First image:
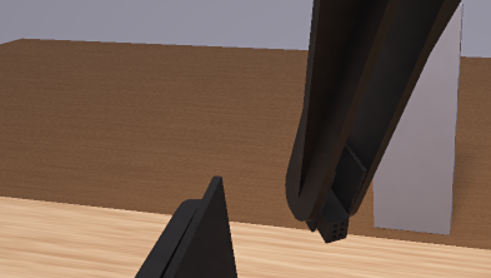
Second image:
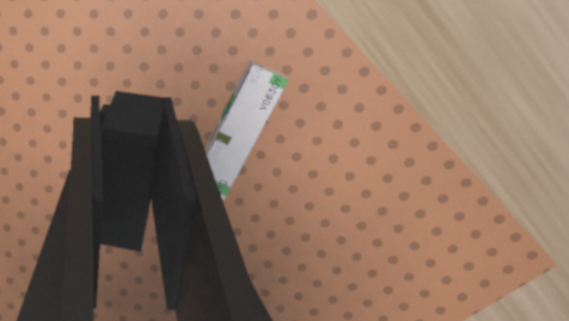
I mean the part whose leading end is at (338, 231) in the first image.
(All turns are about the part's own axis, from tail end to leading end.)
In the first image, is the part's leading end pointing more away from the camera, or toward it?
toward

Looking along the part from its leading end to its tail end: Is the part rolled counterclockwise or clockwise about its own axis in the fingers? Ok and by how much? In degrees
counterclockwise, 13 degrees

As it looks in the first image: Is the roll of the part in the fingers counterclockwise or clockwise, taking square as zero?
counterclockwise

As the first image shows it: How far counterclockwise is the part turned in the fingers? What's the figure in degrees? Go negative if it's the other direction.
13

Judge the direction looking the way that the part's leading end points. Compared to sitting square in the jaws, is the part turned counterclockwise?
no
